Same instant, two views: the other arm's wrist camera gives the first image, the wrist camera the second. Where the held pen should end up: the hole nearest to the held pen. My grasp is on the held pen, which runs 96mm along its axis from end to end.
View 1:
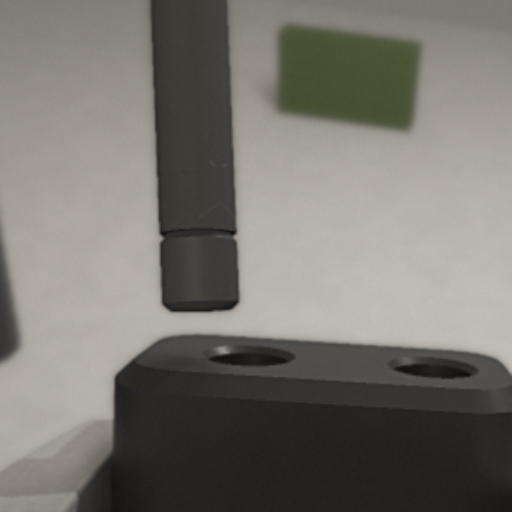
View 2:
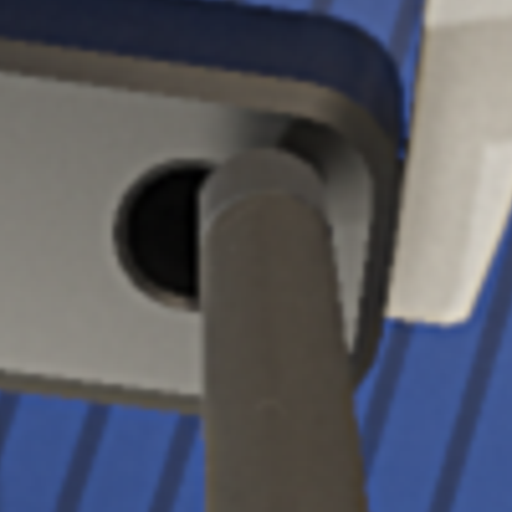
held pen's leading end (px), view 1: (201, 311)
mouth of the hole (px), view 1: (249, 355)
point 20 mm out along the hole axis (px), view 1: (255, 201)
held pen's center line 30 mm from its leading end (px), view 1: (192, 73)
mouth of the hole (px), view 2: (191, 235)
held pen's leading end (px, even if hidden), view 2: (263, 203)
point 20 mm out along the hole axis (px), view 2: (167, 287)
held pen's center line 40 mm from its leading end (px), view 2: (283, 460)
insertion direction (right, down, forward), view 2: [-0.06, -0.23, 0.97]
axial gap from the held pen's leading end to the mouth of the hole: 6.2 mm
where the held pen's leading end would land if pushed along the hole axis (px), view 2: (268, 189)
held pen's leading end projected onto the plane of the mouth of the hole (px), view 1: (200, 360)

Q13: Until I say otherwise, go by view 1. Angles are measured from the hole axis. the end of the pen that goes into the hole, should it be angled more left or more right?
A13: left

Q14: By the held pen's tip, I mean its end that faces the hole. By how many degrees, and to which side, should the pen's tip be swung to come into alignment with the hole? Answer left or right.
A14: 4.2 degrees, left

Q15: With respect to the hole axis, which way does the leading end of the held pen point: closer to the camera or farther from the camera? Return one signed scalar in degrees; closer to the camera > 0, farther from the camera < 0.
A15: 13.5

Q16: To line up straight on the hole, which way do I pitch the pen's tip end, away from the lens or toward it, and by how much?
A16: Away from the lens, 13.5°

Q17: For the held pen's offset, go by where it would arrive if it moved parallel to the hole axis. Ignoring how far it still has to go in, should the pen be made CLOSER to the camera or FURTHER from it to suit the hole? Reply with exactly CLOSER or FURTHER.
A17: FURTHER

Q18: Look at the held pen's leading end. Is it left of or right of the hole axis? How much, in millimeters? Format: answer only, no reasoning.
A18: left, 6.1 mm

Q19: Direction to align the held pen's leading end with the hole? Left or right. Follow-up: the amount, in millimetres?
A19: right, 6.1 mm

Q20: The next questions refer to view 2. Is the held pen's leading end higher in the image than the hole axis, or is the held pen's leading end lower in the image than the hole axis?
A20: higher

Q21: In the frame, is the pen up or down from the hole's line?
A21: It's up from the line in the frame.
